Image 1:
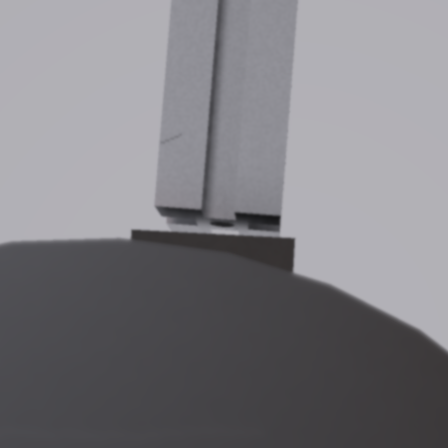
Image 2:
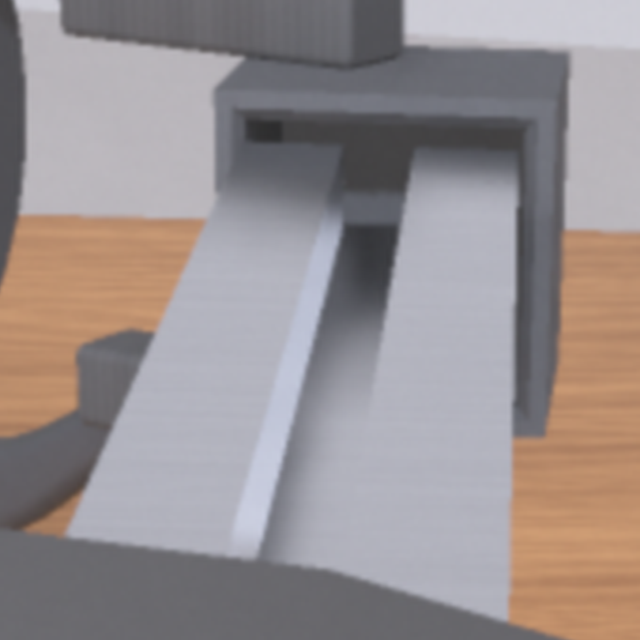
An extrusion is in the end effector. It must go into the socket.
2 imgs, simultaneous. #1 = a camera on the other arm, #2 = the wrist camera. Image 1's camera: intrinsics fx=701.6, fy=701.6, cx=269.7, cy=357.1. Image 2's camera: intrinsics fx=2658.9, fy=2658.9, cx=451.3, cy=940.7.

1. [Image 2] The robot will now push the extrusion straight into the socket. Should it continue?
Not yet. Swing the extrusion's rear end 3 deg to the left, pivoting on its tip. Then guide it straight in.
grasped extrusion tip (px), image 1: [222, 224]
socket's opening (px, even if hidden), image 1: [218, 244]
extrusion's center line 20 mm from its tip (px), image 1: [231, 109]
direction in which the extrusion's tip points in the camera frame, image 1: [-0.08, 1.00, -0.03]
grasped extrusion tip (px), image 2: [377, 283]
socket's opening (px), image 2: [383, 268]
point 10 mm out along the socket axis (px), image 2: [368, 300]
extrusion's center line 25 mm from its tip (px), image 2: [358, 382]
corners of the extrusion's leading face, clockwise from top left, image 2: [241, 141], [517, 150], [507, 419], [244, 410]
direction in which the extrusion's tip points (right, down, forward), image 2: [0.03, -0.48, 0.88]
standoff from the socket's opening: 3.4 mm
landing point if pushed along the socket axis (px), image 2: [382, 273]
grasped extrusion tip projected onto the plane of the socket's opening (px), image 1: [221, 244]
